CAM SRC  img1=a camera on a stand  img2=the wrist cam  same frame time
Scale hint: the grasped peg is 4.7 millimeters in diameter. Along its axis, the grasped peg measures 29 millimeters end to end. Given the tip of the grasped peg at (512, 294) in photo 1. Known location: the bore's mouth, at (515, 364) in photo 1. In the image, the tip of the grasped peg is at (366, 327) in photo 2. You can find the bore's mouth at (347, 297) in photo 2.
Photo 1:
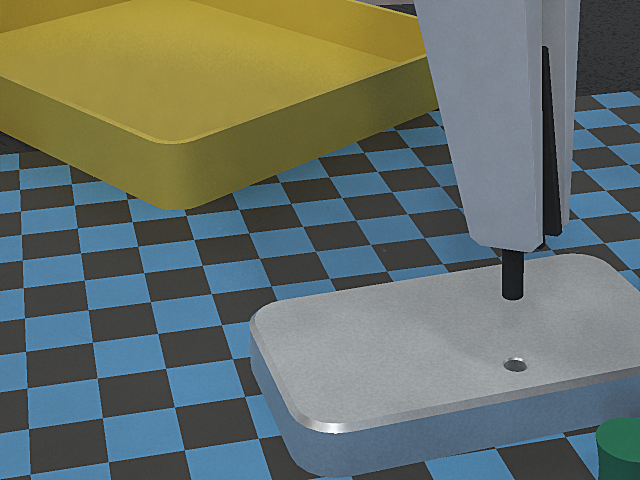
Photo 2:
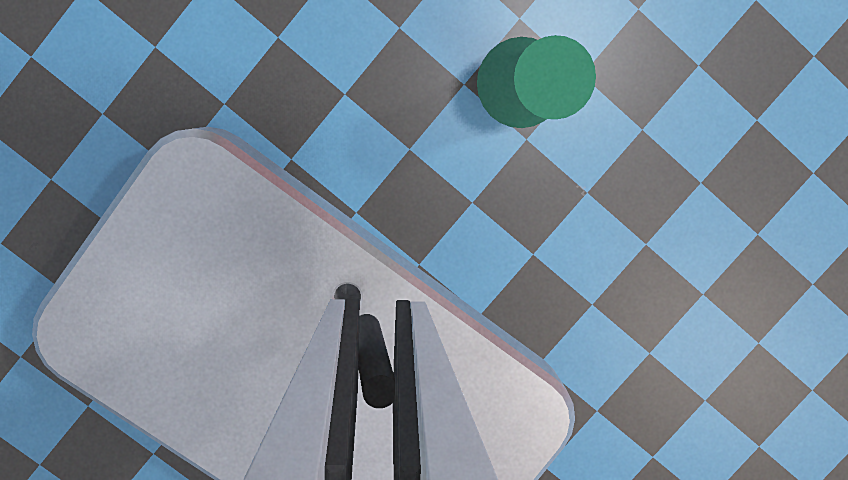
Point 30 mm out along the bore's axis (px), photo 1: (524, 249)
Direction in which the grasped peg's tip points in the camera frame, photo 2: [-0.14, -0.19, 0.97]
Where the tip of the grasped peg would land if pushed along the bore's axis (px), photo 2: (368, 297)

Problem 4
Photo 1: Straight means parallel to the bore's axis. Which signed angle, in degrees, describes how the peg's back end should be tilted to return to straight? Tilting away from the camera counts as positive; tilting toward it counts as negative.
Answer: +4°

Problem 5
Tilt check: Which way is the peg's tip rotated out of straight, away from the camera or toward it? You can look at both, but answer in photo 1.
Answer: The tip is rotated 4° away from the camera.
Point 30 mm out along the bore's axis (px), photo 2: (338, 343)

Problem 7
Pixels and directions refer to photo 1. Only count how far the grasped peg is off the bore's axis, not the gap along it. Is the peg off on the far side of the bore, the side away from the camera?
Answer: No

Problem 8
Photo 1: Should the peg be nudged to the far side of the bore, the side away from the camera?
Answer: Yes

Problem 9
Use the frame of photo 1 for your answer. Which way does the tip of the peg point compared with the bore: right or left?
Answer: Right

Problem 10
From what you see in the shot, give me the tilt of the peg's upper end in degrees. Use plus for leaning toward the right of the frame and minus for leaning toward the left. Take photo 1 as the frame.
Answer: -3°
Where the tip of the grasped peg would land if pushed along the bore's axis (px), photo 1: (506, 372)
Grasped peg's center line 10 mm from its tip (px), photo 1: (512, 255)
